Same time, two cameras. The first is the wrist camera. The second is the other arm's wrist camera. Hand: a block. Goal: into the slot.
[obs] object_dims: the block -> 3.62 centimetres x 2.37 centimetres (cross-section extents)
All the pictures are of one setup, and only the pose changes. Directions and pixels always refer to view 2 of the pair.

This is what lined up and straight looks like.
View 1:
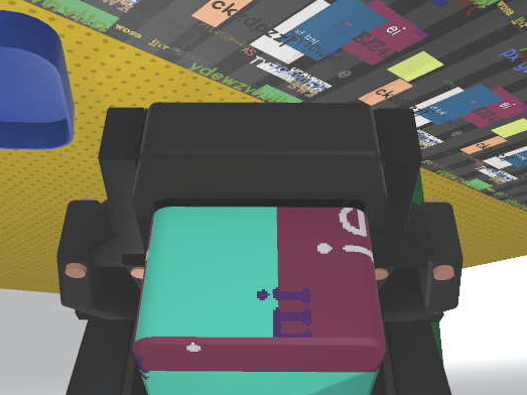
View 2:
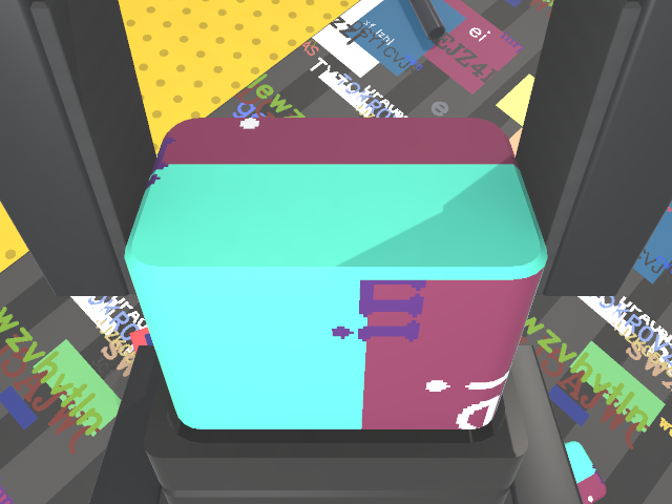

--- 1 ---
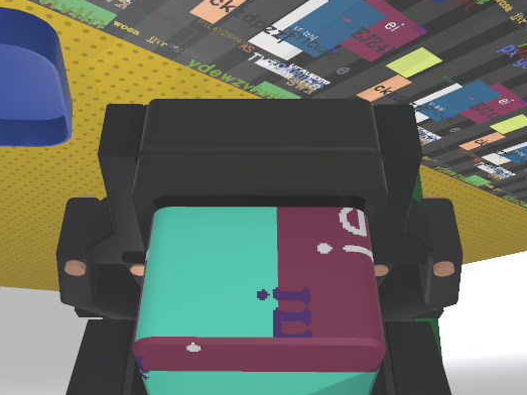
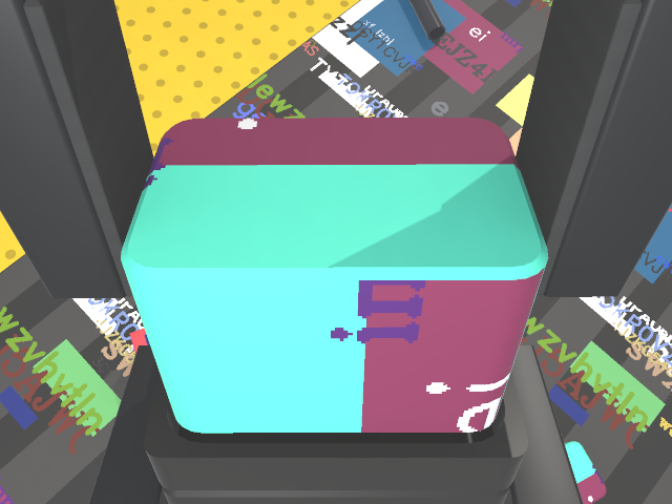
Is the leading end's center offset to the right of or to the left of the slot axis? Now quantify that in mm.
0.0 mm
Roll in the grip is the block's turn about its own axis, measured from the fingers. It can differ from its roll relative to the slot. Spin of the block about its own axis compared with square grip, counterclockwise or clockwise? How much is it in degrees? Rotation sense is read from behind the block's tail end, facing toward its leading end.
0°
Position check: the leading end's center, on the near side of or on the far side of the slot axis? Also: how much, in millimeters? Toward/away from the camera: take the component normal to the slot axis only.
near side, 0.6 mm
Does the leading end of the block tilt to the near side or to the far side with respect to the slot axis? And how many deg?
0°
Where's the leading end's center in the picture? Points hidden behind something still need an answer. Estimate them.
[335, 347]

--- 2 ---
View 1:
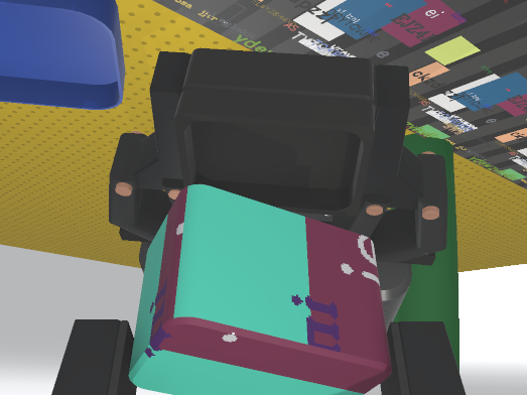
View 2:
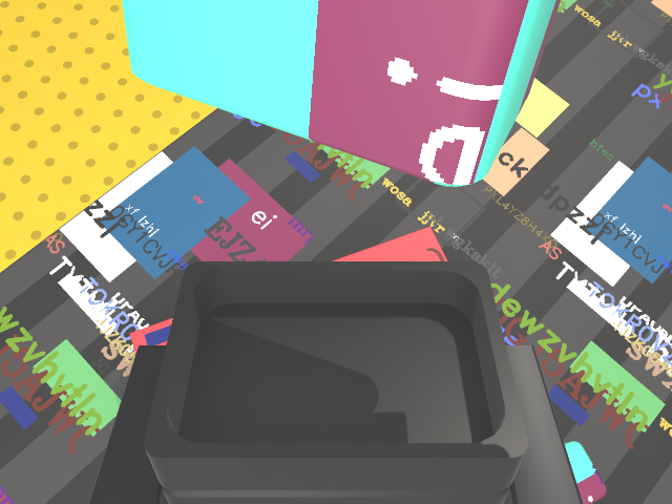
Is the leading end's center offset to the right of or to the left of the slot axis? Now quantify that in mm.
right, 0.1 mm
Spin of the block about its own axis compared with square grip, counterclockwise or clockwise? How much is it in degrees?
clockwise, 25°
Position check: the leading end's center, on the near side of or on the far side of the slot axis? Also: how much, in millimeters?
far side, 11.0 mm
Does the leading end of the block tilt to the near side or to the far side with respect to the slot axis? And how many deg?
near side, 2°
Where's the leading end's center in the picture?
[336, 81]

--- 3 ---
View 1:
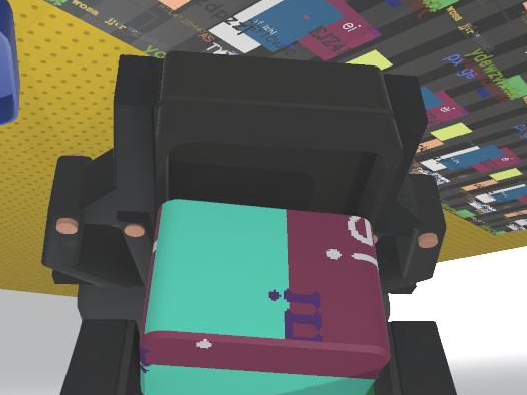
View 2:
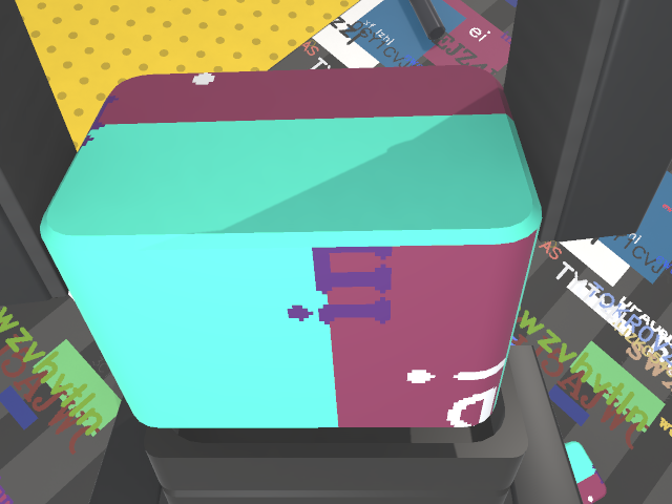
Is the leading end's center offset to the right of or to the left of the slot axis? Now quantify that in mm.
left, 2.3 mm
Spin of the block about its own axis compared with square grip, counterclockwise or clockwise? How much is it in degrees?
clockwise, 8°
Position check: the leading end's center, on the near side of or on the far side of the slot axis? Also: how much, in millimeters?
near side, 4.2 mm
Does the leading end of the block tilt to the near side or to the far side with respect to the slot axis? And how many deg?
0°
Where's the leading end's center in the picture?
[315, 332]

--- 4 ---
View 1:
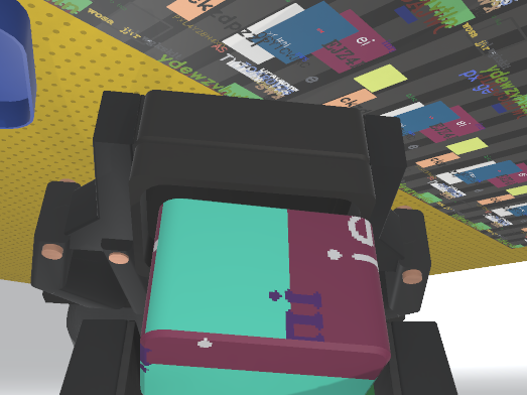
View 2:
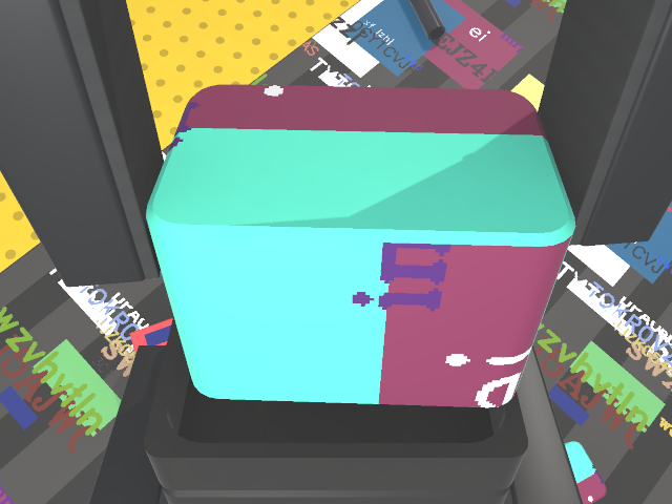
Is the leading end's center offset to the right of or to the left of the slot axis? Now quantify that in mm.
right, 2.2 mm
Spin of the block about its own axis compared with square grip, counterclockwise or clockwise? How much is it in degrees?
clockwise, 8°
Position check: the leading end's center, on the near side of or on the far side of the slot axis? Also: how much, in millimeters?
far side, 1.6 mm
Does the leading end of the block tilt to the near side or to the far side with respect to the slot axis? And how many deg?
0°
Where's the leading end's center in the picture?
[354, 321]
